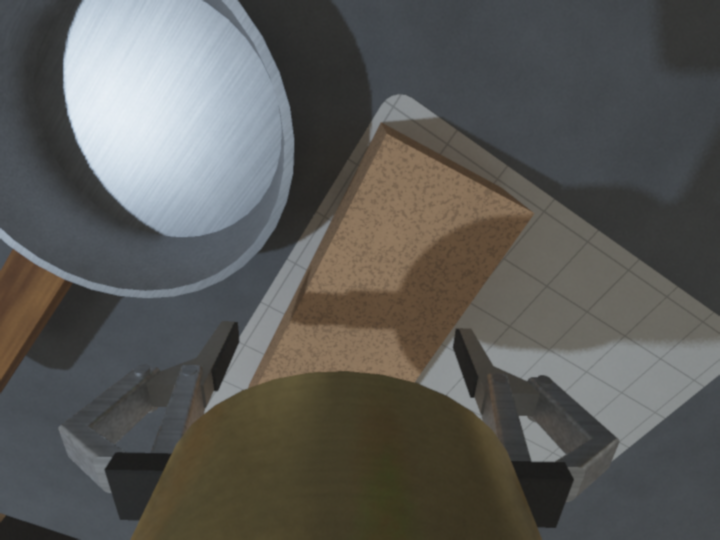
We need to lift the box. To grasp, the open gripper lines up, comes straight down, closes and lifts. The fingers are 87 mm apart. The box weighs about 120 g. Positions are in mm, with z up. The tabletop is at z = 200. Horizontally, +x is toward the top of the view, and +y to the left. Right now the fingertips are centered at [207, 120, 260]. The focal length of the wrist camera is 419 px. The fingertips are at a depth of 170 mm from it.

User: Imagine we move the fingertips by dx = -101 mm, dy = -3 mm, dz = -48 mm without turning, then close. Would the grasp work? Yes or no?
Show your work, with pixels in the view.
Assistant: Open fingertips: [283, 427] and [425, 430]
Their height above the table: 12 mm
Way in: clear.
The fingers overlap it by 29 mm from their tips.
They only catch its edge, so the first finger pushes it aside.
Answer: No

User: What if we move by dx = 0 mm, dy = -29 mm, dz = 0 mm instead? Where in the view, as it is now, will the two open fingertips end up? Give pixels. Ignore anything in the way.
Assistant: [311, 331] and [524, 337]

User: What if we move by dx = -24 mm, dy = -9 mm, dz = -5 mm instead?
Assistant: [270, 371] and [467, 376]
